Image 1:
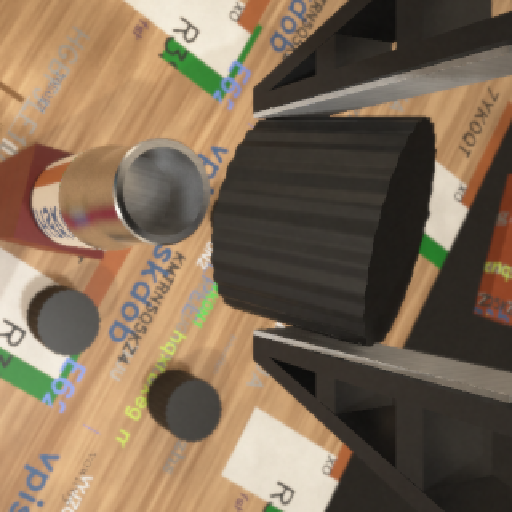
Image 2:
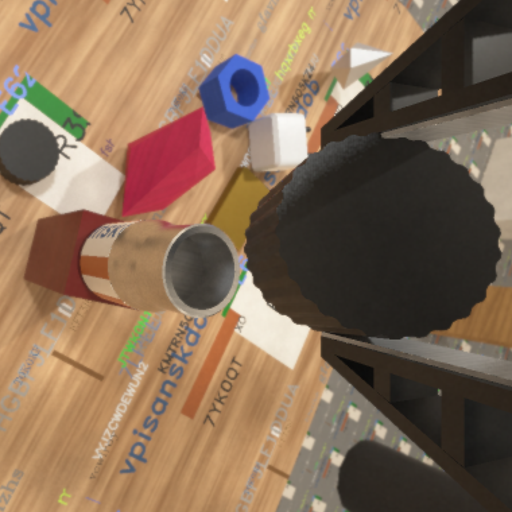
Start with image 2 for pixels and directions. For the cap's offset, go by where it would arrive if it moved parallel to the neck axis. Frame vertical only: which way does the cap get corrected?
Toward the bottom
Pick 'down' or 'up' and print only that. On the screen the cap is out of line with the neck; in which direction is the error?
up
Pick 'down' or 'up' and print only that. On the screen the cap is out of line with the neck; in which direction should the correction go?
down
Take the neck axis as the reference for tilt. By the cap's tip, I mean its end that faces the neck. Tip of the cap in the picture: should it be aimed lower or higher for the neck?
higher
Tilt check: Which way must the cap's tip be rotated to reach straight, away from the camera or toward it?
The tip must be rotated 29° toward the camera.
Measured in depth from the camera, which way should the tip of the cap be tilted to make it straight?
Toward the camera
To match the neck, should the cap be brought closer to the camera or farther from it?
Closer
